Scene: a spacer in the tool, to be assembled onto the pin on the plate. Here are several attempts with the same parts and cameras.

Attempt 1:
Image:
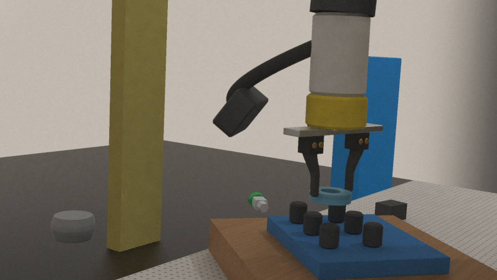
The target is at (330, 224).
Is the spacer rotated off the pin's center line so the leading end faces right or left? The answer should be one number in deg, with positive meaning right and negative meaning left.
-1
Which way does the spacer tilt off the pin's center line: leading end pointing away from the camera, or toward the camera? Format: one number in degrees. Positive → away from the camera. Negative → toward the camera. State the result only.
0

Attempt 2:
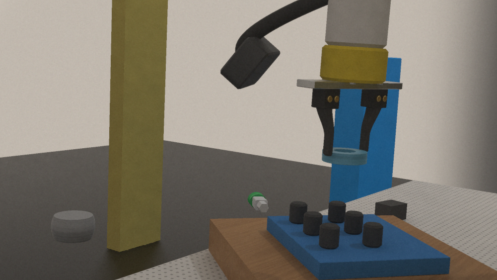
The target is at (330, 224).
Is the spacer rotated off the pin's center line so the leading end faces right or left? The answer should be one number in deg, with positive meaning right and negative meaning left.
0
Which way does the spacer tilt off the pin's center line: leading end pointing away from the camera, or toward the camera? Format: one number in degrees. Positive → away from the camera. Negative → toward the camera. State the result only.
0

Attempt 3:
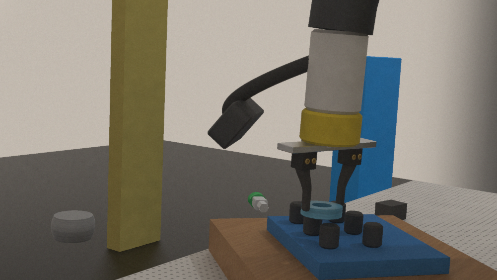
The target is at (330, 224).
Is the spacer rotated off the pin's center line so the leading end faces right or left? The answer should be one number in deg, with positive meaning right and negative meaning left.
0
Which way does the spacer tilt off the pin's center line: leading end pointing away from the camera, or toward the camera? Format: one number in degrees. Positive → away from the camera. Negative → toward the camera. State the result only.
-1

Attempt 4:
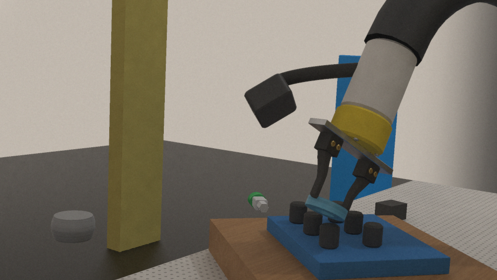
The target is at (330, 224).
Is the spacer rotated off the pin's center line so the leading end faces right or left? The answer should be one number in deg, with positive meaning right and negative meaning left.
-18
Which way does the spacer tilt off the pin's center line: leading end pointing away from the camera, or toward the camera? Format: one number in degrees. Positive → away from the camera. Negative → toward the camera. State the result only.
-22

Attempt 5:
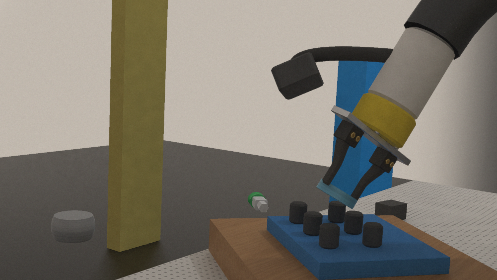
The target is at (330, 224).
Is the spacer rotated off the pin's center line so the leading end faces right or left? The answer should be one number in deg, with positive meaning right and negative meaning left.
-27
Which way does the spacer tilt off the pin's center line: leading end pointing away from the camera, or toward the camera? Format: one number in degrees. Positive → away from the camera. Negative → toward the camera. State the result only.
-13

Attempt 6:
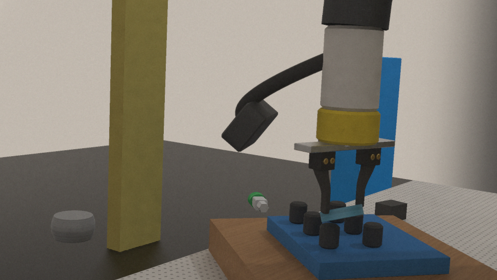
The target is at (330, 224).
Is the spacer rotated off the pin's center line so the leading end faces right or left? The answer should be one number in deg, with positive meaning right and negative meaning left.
15
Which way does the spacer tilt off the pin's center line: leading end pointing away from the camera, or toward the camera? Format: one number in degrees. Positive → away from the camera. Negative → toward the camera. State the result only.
-14

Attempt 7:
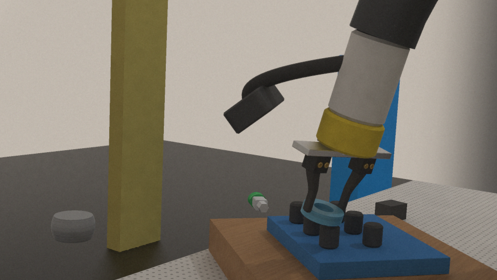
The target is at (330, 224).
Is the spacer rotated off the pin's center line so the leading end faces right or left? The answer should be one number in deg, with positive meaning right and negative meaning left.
-14
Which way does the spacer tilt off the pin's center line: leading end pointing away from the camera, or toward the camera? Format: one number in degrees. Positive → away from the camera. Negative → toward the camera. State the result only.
6

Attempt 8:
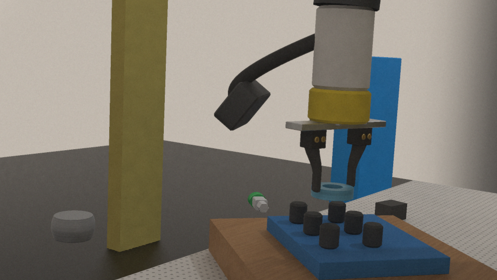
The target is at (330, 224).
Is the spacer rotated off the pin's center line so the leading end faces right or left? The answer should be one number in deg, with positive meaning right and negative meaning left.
0
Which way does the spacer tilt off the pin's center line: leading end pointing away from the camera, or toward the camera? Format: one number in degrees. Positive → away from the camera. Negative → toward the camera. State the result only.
0
